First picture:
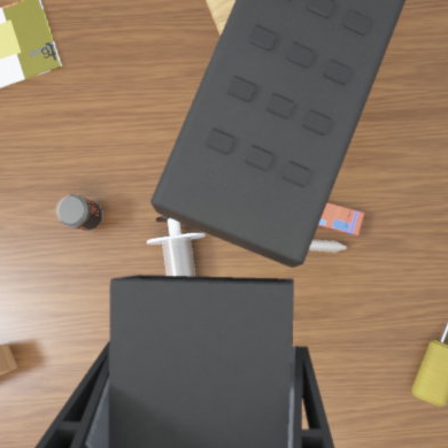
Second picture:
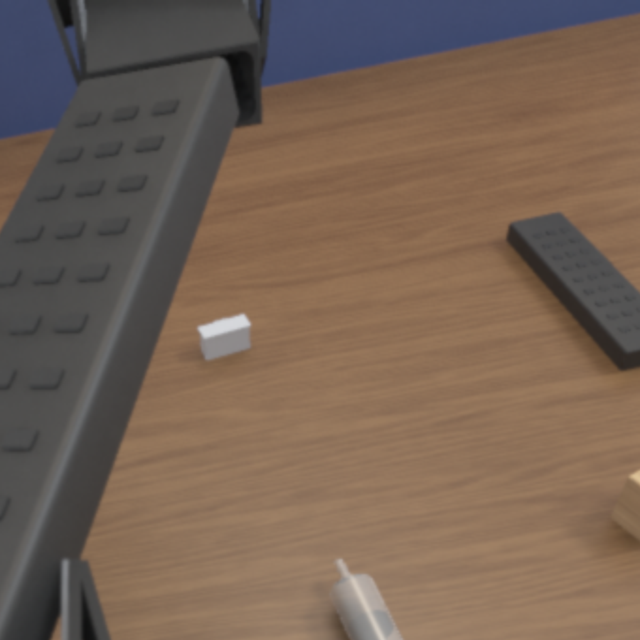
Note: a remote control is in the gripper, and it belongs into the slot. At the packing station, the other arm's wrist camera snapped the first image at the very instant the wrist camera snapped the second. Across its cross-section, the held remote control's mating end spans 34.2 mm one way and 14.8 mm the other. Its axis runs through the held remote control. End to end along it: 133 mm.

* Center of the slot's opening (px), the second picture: (176, 98)
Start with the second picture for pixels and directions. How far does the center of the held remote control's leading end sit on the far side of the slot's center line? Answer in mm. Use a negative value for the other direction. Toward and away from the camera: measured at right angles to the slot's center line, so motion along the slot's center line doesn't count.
-4.6
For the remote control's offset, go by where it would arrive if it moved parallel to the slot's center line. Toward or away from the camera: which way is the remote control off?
Toward the camera
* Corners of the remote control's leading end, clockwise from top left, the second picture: (76, 80), (226, 54), (241, 119), (98, 139)
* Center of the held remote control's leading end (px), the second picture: (157, 99)
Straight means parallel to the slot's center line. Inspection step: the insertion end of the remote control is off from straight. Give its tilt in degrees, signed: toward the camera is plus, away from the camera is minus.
7.3°
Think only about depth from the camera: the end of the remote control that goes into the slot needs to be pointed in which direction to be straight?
Away from the camera
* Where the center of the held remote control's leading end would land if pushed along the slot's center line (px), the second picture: (155, 83)
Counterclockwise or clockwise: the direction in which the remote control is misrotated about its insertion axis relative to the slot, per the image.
counterclockwise
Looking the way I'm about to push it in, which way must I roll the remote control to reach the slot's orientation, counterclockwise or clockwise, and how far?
Clockwise, 8.6°.
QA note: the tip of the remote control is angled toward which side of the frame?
Right
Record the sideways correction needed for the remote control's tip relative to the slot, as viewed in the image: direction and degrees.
Left, 20.2°
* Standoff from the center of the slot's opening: 9.2 mm
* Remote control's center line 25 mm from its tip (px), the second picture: (126, 170)
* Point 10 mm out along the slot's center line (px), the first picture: (209, 234)
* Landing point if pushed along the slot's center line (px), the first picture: (226, 280)
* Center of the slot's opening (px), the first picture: (209, 278)
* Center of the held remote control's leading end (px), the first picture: (226, 237)
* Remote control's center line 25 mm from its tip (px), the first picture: (268, 134)
